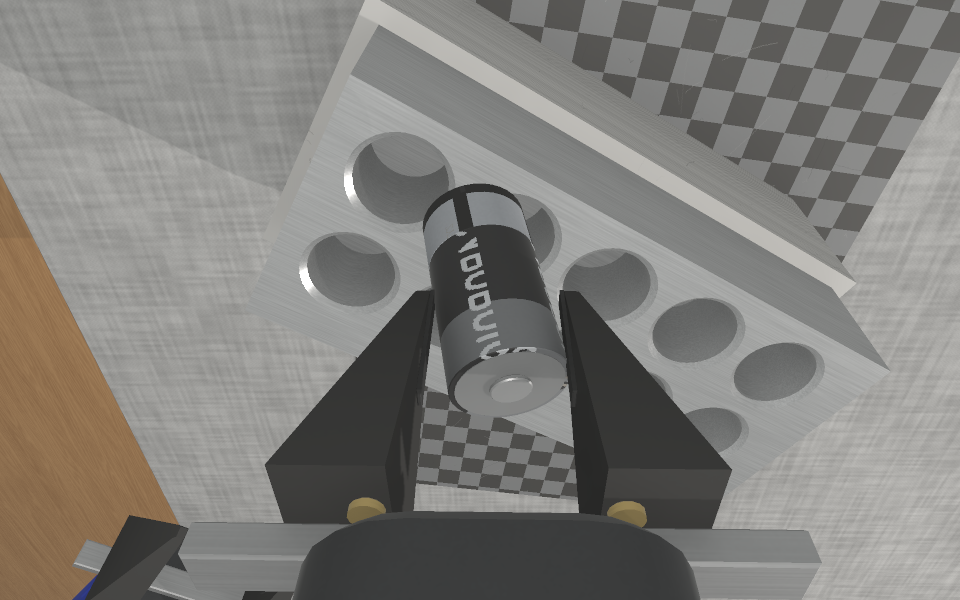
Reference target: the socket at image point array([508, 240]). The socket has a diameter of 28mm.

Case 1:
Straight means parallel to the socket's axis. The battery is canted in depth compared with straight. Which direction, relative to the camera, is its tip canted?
Toward the camera
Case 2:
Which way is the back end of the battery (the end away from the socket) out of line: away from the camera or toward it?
Away from the camera
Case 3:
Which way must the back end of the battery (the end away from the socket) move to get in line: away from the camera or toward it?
Toward it
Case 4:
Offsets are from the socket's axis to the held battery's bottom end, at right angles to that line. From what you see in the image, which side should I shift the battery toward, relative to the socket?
The right
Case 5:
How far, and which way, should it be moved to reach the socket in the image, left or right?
10.0 mm right
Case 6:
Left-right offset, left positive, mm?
10.0 mm
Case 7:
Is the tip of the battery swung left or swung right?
It's swung left.
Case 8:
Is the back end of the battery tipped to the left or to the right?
right
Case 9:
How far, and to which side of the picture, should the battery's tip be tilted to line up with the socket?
11° to the right
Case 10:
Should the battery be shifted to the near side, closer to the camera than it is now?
No
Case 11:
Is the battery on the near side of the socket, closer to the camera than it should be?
Yes
